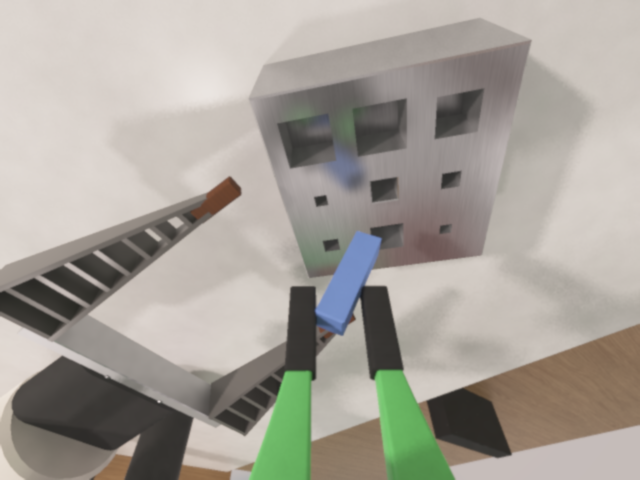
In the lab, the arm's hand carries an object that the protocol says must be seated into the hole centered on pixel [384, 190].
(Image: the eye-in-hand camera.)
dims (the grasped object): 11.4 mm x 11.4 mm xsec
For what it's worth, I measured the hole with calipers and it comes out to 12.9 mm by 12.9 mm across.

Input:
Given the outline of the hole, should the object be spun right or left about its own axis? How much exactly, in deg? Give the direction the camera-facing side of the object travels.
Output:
left, 11 degrees
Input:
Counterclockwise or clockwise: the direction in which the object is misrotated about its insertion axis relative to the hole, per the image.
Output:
clockwise
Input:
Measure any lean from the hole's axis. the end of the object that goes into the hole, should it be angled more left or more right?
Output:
left
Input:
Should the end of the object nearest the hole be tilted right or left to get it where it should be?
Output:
left
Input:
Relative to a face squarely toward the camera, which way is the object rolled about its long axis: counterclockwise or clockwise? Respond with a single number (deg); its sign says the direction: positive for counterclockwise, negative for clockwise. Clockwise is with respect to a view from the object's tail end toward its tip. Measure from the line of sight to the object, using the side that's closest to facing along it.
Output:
11
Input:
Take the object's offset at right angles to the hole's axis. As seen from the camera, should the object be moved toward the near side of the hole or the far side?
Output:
near
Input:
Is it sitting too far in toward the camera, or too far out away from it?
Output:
Too far out away from it
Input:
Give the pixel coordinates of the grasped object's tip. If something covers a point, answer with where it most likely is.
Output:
(368,242)
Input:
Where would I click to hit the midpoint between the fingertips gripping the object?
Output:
(338,291)
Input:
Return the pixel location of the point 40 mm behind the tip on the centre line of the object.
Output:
(334,313)
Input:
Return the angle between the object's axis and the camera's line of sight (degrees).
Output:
49 degrees
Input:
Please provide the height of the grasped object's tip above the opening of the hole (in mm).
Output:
26 mm
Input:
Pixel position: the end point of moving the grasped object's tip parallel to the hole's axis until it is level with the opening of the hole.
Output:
(362,208)
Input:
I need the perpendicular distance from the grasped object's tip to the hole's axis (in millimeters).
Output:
15 mm
